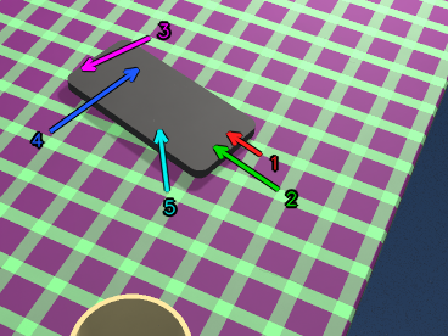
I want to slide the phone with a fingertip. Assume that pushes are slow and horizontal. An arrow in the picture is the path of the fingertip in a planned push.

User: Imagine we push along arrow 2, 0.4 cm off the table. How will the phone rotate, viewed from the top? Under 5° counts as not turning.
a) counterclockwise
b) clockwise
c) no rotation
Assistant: c
